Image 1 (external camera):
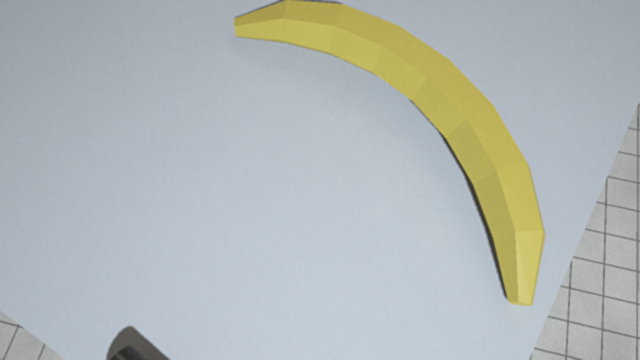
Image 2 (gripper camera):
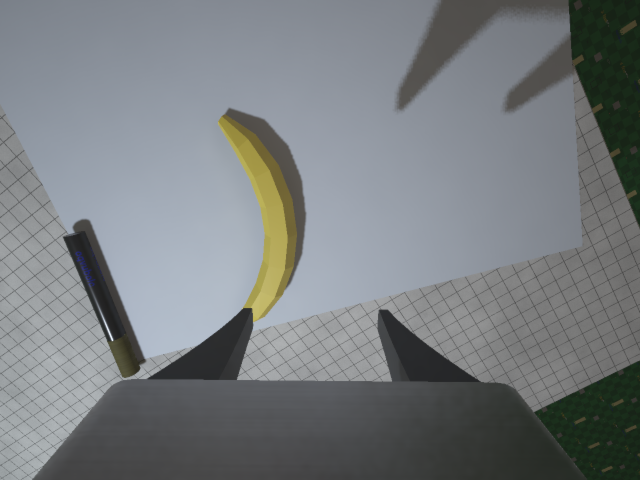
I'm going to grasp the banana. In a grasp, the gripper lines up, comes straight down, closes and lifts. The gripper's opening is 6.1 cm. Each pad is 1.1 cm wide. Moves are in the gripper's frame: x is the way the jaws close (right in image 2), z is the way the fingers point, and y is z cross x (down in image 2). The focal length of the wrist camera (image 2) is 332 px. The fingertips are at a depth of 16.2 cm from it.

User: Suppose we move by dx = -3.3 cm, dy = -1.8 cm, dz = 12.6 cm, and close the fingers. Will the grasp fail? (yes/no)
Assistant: no
